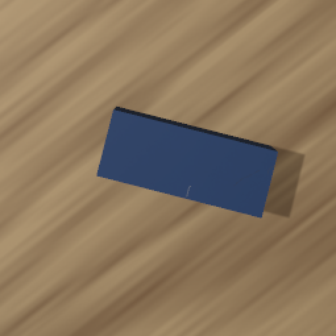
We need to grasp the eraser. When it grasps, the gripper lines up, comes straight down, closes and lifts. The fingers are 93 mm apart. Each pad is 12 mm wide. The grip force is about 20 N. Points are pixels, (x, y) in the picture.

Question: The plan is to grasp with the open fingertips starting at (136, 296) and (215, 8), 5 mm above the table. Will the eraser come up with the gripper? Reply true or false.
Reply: true
